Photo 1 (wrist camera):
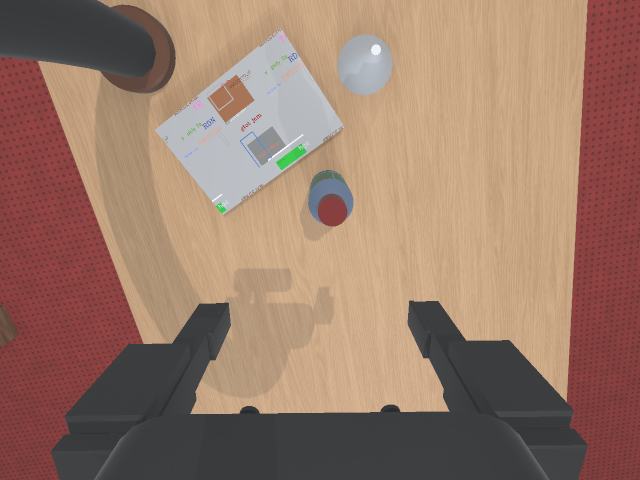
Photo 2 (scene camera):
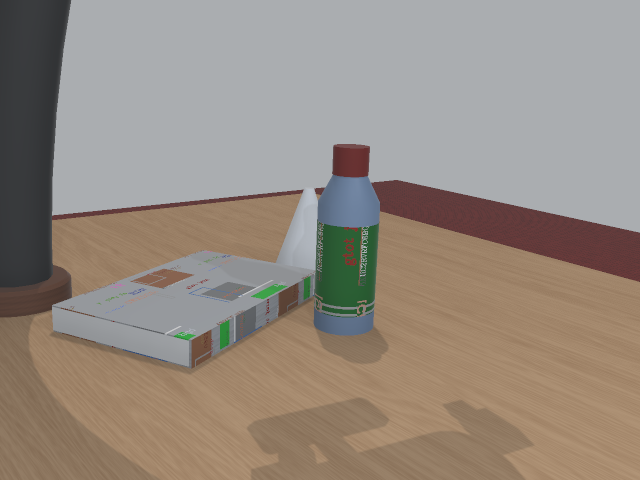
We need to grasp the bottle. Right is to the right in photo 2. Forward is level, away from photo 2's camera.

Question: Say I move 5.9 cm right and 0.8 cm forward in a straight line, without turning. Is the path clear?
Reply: Yes
